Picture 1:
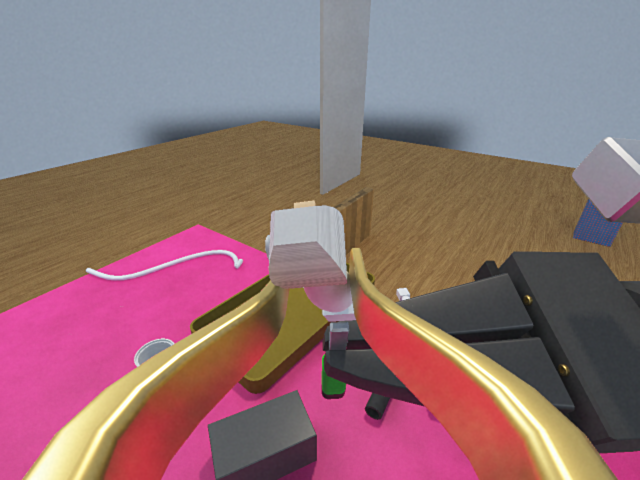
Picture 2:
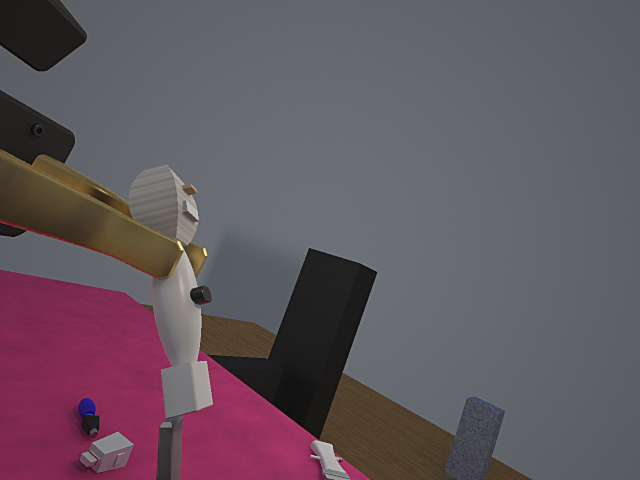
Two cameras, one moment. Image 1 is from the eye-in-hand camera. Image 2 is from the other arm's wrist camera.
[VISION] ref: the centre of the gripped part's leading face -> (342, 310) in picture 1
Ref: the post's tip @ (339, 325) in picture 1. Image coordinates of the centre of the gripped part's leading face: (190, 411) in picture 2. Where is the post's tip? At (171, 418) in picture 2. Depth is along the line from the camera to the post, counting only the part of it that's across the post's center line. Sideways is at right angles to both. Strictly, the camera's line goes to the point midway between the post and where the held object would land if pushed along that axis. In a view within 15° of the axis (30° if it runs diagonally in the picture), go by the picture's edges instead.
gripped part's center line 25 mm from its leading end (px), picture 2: (179, 324)
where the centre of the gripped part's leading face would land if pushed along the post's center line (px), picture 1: (342, 312)

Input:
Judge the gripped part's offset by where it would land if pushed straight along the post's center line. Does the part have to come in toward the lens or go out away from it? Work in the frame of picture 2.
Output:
out

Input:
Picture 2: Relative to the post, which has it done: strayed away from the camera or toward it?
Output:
toward

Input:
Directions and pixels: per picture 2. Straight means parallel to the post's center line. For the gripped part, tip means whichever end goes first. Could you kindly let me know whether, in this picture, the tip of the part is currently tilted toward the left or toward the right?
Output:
The tip is tilted toward the right.

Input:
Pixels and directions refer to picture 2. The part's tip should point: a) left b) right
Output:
a

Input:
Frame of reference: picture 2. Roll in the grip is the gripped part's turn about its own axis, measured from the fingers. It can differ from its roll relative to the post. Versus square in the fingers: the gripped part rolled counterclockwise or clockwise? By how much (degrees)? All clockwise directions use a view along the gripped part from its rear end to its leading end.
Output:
counterclockwise, 1°

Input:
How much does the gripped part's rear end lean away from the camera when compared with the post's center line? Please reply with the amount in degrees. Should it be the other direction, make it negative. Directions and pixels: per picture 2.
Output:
16

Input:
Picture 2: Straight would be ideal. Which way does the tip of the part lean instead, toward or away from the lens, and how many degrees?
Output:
Toward the lens, 16°
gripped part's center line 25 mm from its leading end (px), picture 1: (333, 294)

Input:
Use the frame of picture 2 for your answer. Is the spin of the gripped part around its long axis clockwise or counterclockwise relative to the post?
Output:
clockwise

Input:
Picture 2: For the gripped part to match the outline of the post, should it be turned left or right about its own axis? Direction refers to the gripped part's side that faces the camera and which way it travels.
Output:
right
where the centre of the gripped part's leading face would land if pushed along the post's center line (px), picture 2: (190, 420)
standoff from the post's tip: 2.3 mm
